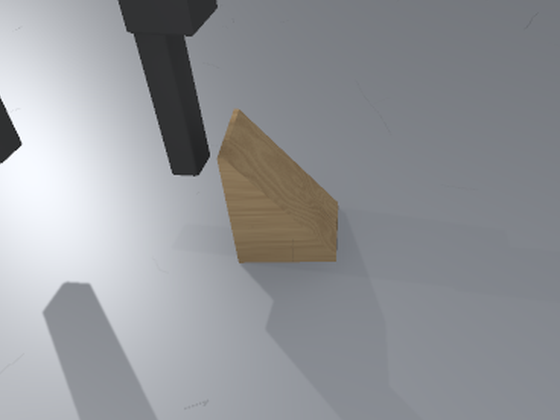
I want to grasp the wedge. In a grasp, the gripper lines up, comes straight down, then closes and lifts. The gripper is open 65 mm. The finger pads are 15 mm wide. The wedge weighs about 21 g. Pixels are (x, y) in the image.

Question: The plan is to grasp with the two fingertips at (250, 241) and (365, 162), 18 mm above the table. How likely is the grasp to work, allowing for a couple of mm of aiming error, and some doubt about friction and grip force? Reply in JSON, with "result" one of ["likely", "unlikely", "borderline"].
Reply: {"result": "unlikely"}
